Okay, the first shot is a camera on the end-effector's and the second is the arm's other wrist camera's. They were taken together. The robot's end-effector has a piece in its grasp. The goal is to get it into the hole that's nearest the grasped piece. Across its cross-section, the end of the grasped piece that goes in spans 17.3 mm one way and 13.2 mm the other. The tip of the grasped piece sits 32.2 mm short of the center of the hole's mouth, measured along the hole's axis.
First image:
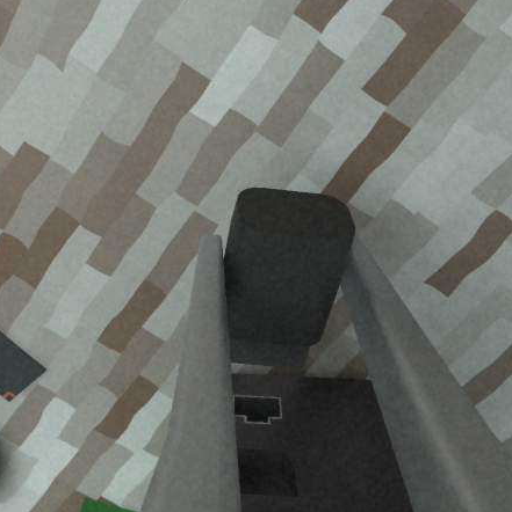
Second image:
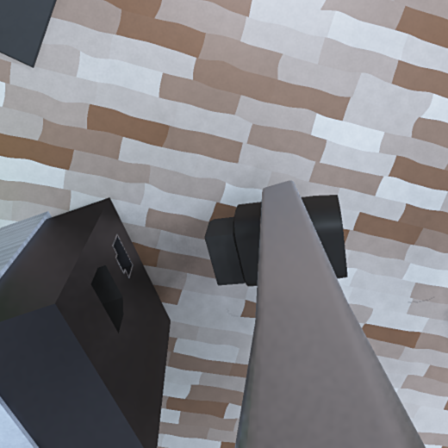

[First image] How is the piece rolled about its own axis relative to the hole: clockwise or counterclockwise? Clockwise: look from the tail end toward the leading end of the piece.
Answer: Counterclockwise
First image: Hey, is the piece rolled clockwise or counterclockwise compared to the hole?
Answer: Counterclockwise
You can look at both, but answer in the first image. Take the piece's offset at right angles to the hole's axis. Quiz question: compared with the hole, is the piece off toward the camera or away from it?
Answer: Away from it
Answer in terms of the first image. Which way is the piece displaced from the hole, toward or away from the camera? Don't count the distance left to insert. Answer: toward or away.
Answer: away
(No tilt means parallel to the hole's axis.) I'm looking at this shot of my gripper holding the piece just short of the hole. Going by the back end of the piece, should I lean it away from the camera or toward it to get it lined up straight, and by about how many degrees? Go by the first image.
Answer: Away from the camera, 11°
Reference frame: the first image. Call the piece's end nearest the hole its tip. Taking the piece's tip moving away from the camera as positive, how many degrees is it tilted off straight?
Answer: 11°
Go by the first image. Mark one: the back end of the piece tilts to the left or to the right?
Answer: right
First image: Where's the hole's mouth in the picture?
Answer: (258,471)
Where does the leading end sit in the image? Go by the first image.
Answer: (261,343)
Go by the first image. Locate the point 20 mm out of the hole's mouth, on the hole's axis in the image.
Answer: (261,404)
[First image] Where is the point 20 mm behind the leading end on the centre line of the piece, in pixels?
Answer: (278,278)
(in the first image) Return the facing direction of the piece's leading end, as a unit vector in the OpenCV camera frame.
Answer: [-0.12, 0.82, 0.56]
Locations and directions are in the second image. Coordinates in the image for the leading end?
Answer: (214,248)
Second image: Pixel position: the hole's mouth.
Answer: (110,294)
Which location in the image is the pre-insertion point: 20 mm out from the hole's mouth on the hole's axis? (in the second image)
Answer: (175,273)
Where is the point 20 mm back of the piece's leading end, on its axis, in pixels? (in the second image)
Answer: (281,241)
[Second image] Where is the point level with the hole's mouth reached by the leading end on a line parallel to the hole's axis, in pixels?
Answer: (113,281)
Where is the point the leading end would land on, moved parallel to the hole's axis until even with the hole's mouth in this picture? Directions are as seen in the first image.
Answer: (256,451)
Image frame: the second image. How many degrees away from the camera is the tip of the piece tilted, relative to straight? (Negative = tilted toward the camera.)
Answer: 6°
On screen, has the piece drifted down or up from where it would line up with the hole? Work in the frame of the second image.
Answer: Up
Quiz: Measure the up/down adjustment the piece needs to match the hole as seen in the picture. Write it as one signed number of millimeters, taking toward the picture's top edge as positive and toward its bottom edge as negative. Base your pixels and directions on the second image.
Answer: -3 mm
